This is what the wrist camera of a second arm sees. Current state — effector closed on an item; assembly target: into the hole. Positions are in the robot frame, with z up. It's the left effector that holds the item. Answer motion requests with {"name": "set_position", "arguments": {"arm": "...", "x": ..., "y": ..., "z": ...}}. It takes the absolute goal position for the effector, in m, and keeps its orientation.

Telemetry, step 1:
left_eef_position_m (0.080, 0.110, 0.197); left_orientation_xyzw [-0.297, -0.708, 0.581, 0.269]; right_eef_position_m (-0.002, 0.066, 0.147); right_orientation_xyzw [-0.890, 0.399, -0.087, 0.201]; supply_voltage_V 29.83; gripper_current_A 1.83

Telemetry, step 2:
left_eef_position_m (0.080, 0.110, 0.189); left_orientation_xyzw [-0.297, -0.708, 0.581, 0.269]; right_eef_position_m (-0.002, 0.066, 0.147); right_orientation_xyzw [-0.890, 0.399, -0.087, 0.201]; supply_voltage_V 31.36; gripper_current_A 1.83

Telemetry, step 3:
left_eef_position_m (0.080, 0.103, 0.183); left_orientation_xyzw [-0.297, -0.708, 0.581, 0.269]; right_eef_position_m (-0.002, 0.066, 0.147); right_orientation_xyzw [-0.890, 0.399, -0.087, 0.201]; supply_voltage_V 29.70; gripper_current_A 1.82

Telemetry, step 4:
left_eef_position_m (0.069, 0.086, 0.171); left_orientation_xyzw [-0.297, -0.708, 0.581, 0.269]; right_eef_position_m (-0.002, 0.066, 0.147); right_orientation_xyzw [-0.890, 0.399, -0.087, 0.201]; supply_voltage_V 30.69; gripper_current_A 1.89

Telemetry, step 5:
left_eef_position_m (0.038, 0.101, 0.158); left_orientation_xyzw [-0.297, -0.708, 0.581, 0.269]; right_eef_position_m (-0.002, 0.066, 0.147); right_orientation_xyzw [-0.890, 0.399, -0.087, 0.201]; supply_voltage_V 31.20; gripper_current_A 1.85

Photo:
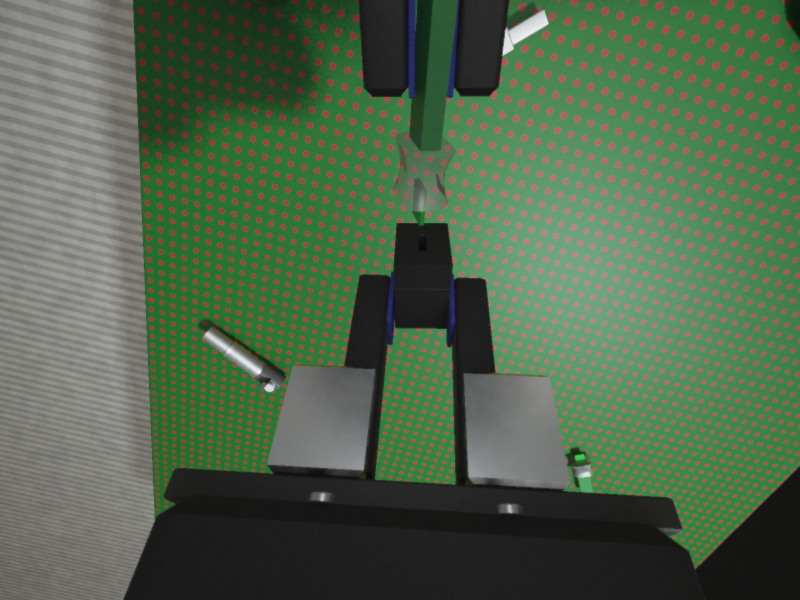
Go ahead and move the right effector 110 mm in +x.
{"name": "set_position", "arguments": {"arm": "right", "x": 0.108, "y": 0.066, "z": 0.147}}
